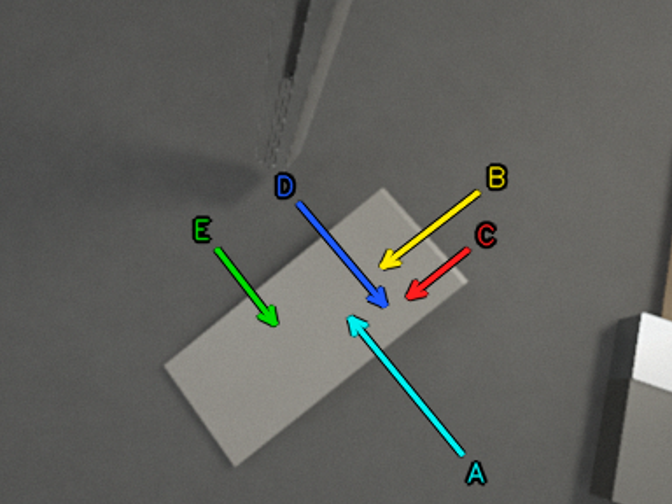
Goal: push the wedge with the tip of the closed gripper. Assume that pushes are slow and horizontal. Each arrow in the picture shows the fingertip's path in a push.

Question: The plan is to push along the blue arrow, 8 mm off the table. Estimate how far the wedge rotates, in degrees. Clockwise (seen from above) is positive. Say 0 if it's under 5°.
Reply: 34
